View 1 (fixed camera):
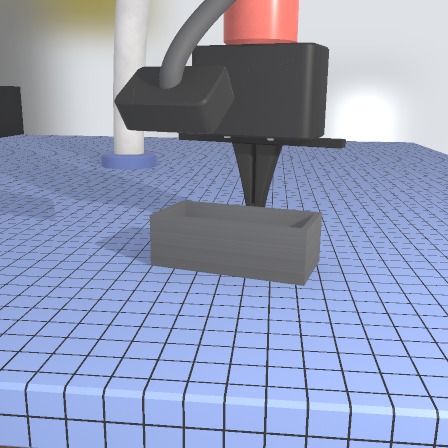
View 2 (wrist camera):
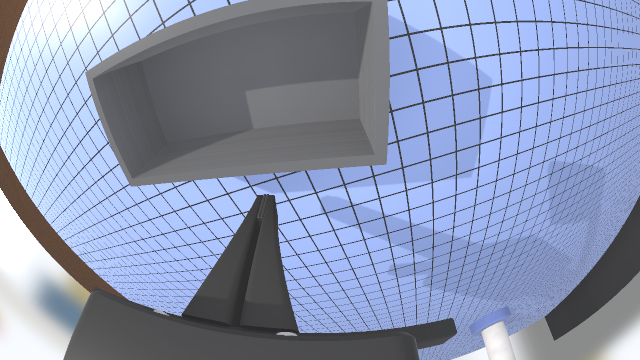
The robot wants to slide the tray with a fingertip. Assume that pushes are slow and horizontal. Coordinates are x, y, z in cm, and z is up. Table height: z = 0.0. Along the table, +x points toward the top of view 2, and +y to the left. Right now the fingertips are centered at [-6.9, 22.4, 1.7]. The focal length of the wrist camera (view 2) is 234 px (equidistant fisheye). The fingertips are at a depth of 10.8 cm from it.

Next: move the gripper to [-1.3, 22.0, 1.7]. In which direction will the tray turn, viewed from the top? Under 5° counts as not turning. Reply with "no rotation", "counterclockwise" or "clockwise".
counterclockwise

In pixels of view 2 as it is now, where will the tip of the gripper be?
[261, 81]

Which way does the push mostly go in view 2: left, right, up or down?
up

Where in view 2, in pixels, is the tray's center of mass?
[231, 86]

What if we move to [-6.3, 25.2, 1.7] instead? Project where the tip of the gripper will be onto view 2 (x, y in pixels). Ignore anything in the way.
[210, 193]

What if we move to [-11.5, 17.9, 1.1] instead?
[352, 253]
